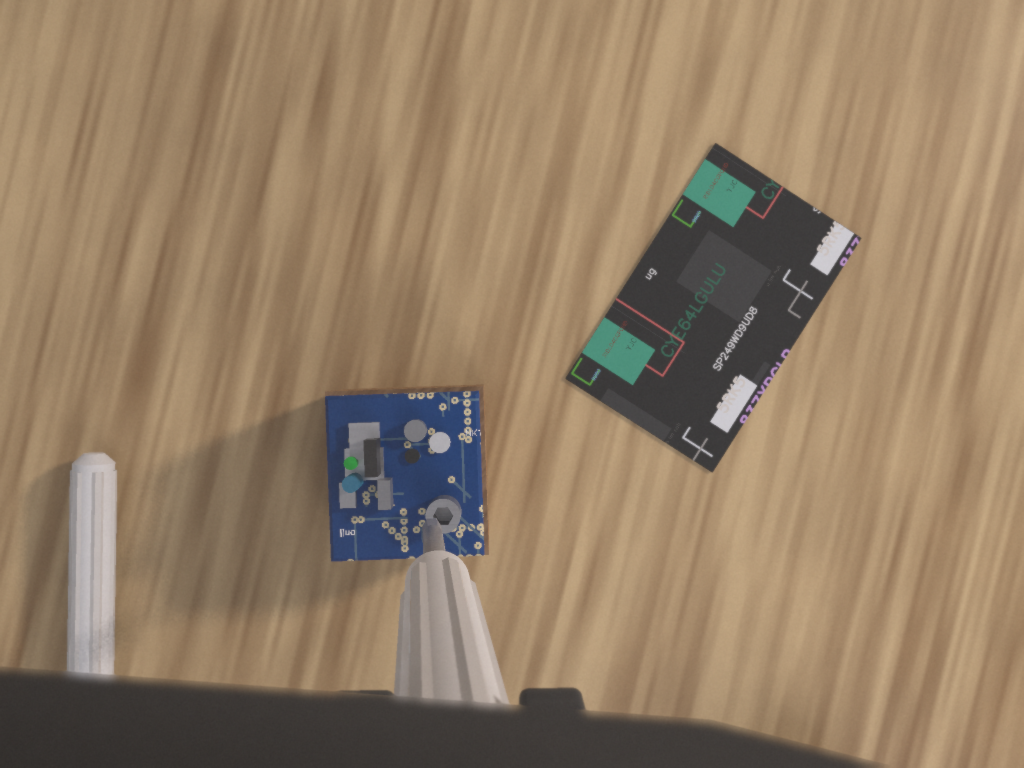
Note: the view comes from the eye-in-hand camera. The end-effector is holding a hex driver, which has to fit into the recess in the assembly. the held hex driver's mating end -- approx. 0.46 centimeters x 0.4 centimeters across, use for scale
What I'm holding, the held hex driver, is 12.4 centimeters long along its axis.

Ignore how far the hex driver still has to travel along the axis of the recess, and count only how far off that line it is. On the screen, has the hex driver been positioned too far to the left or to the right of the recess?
It has been positioned too far to the left.

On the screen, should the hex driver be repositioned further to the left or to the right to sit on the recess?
It should be repositioned further to the right.

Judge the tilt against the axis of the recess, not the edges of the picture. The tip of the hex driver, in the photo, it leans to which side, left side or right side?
left

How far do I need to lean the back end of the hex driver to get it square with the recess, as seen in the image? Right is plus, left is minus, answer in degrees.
-5°

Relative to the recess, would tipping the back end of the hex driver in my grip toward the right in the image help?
No
